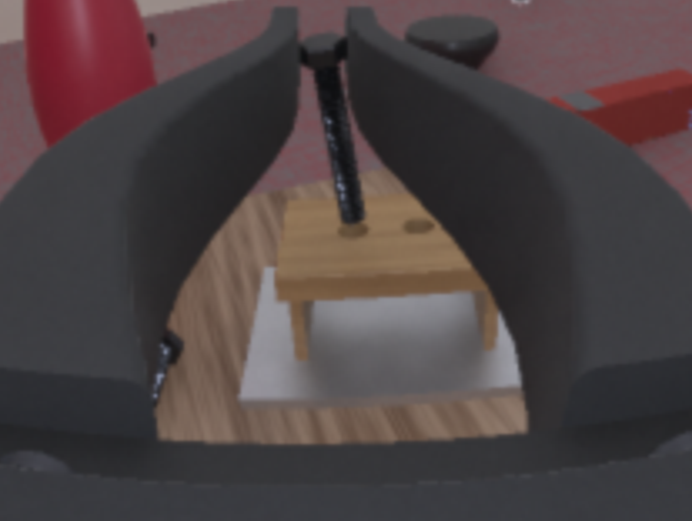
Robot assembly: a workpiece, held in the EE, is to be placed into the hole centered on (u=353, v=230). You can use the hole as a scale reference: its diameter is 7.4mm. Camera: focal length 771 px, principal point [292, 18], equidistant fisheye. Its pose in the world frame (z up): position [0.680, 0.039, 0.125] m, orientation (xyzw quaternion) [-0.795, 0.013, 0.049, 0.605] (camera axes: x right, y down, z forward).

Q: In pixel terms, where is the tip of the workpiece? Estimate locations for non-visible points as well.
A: [353, 218]
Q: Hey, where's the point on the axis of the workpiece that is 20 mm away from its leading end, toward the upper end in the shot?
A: [339, 140]
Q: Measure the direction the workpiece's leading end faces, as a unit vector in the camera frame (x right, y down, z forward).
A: [0.18, 0.93, 0.31]
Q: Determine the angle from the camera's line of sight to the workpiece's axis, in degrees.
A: 56.7°
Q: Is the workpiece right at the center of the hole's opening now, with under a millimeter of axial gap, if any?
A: no
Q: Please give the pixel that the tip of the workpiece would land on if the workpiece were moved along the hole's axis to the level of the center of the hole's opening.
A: [355, 242]
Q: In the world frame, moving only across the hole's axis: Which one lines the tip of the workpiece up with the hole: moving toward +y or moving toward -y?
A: +y
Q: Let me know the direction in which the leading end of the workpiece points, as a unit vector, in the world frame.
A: [0.09, 0.05, -0.99]
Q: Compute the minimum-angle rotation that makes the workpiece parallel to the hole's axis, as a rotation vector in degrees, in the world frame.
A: [-3, 5, 0]
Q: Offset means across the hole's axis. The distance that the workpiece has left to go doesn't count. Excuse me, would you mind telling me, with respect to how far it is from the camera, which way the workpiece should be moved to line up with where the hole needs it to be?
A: Farther from the camera
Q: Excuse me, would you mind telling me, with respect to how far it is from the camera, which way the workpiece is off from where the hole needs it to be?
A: Too near the camera
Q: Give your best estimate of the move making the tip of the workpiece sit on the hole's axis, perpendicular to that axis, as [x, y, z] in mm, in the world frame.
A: [-0.3, 5.4, 0.0]
